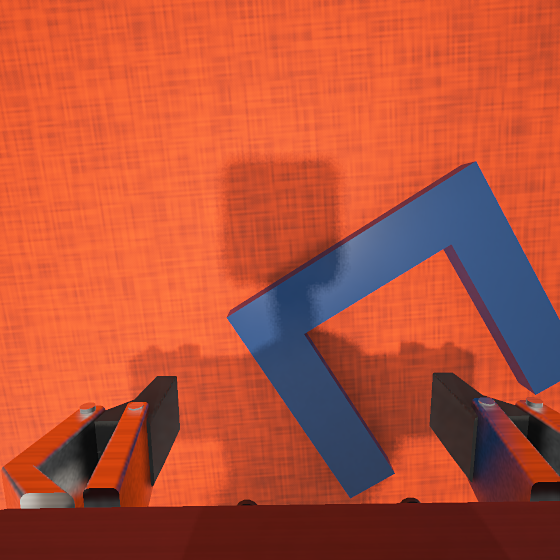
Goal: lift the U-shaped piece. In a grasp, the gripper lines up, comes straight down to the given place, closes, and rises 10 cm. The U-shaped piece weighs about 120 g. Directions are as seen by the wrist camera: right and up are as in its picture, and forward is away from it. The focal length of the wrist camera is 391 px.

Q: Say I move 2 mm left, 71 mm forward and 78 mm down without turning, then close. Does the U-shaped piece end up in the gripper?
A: No.

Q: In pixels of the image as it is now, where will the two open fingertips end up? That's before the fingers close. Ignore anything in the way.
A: (206, 500) and (378, 497)

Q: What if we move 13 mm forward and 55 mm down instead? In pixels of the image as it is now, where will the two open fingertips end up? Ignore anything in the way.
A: (186, 523) and (419, 519)

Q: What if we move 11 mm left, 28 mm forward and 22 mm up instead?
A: (171, 335) and (384, 333)

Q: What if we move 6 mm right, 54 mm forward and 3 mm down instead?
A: (217, 376) and (403, 374)
